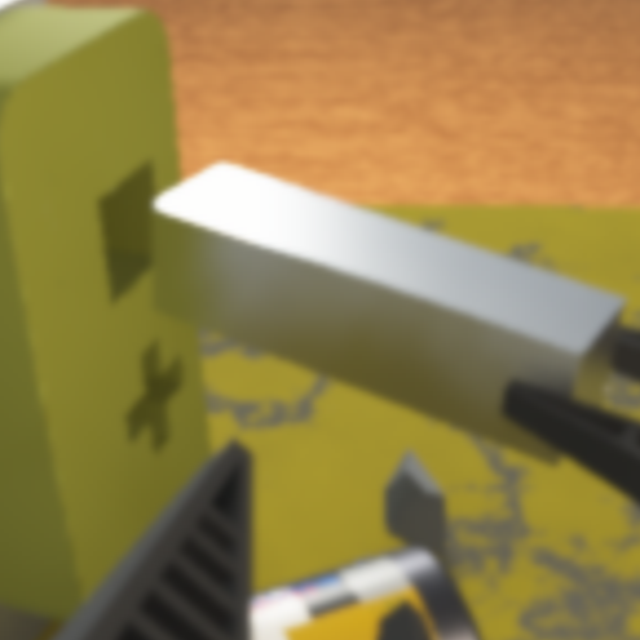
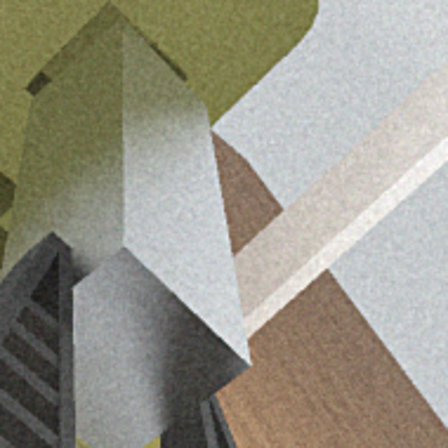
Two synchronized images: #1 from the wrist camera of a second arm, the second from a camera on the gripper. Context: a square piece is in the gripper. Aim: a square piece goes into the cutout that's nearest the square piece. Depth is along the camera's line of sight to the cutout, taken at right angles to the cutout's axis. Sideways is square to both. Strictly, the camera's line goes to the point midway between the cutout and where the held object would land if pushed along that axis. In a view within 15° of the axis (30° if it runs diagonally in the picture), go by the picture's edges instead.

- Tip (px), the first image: (187, 236)
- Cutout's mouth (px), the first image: (134, 230)
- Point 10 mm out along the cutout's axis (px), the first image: (180, 236)
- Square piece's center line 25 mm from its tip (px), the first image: (302, 276)
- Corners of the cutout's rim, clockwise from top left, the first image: (99, 201), (154, 157), (165, 256), (113, 306)
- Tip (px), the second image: (118, 102)
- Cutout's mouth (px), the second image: (108, 84)
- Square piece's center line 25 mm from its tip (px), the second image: (118, 162)
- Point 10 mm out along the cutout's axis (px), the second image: (119, 107)
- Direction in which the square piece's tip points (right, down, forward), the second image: [0.00, -0.47, 0.88]
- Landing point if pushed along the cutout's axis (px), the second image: (105, 74)
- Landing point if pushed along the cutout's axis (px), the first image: (128, 229)

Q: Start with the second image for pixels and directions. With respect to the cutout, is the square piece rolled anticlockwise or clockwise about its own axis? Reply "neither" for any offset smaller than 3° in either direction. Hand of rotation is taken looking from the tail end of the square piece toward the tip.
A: neither

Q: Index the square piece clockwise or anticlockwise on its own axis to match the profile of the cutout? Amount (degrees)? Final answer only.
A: Anticlockwise, 1°

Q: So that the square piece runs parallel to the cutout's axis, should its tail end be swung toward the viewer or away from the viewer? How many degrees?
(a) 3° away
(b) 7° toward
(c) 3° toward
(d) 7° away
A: d

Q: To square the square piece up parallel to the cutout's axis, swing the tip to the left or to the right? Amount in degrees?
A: Left, 9°

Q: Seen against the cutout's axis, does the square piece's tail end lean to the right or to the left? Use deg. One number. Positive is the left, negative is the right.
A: 9

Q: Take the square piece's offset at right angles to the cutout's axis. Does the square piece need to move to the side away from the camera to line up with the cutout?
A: Yes

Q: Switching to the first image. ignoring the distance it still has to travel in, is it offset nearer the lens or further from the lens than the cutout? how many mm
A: nearer the lens, 2 mm

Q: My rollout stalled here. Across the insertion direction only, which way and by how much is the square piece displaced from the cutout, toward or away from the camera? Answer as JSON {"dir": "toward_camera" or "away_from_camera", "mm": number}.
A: {"dir": "toward_camera", "mm": 2}
